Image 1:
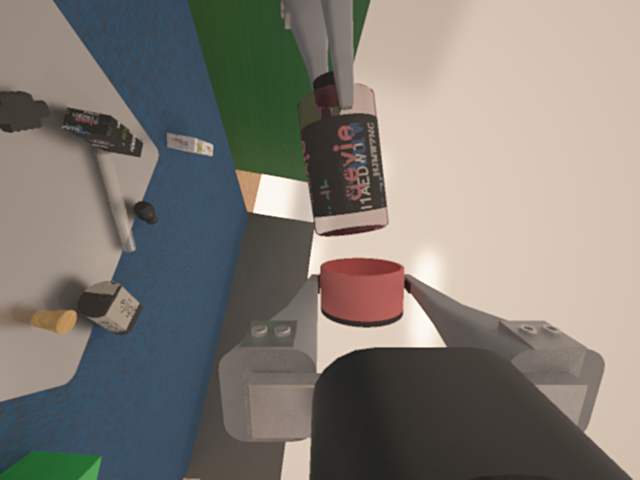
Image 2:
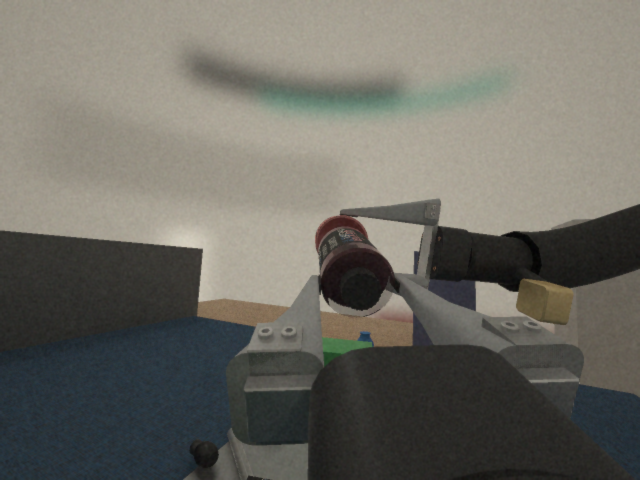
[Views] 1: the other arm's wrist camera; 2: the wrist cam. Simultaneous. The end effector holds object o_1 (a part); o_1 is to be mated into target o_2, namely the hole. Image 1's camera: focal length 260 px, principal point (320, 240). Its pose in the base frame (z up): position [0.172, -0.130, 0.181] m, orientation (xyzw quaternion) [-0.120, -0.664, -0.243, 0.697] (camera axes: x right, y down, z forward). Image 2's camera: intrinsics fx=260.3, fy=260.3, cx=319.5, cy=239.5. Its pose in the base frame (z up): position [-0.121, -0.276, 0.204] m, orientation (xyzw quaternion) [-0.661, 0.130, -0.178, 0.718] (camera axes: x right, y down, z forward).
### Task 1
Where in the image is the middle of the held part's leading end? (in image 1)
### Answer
(351, 230)

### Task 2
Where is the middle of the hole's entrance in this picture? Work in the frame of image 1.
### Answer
(361, 265)

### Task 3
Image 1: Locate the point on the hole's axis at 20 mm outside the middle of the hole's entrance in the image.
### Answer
(361, 237)

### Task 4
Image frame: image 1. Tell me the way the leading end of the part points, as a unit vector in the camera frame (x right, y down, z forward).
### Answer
[0.15, 0.98, 0.14]

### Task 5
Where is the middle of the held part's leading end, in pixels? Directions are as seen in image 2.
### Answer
(343, 251)

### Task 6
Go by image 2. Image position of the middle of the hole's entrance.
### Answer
(342, 242)

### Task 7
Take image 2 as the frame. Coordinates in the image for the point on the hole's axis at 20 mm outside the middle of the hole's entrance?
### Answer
(344, 244)

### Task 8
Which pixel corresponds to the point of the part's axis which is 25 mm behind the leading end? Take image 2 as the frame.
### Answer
(347, 258)

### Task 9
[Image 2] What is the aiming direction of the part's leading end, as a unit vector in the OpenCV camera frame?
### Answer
[-0.03, -0.22, 0.97]

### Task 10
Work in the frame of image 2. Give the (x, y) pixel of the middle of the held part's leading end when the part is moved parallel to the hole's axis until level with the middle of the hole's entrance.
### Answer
(341, 248)

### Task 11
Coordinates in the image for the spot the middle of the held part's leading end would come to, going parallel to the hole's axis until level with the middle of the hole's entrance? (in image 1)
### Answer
(351, 265)

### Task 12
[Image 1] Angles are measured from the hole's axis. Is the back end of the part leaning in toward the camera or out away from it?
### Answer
toward

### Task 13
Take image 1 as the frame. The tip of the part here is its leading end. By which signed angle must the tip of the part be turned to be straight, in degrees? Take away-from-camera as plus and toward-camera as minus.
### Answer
-2°

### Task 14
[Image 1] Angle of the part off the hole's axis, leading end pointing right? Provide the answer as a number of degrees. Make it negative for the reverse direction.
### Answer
+7

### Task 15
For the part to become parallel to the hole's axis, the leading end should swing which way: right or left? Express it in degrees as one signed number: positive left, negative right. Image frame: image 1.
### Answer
+7
